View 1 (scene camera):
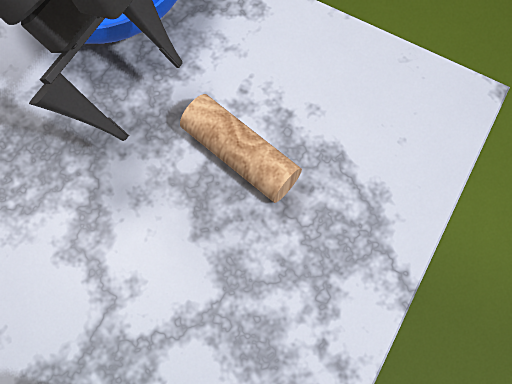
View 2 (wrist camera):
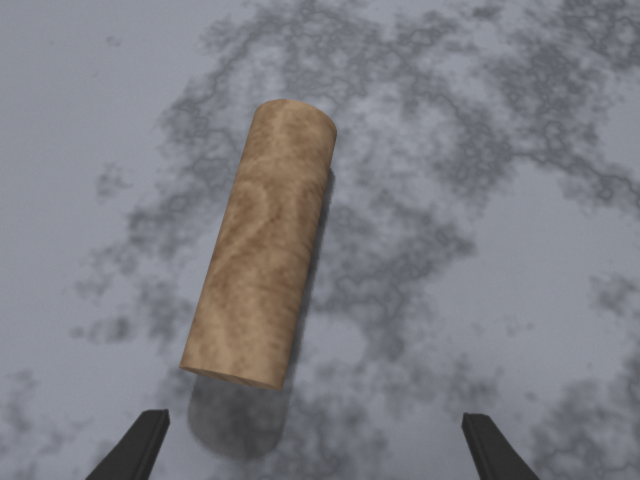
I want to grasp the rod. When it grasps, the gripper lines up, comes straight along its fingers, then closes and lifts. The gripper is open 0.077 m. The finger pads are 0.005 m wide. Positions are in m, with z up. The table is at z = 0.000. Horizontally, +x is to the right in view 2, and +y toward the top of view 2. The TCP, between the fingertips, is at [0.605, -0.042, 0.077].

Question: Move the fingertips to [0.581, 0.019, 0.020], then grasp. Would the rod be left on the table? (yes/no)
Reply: no
